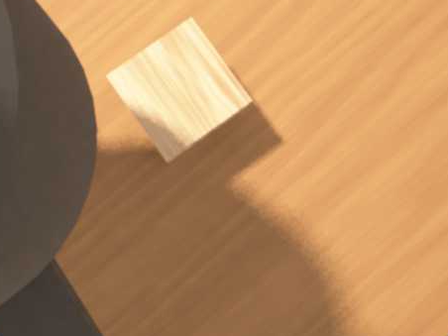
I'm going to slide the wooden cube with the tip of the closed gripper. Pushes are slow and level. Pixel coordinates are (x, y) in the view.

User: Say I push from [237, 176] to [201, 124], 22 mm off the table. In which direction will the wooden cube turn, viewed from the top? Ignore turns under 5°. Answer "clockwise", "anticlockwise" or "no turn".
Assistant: no turn

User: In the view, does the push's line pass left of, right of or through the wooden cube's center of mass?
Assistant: Through it

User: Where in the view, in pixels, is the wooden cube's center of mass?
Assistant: [178, 95]
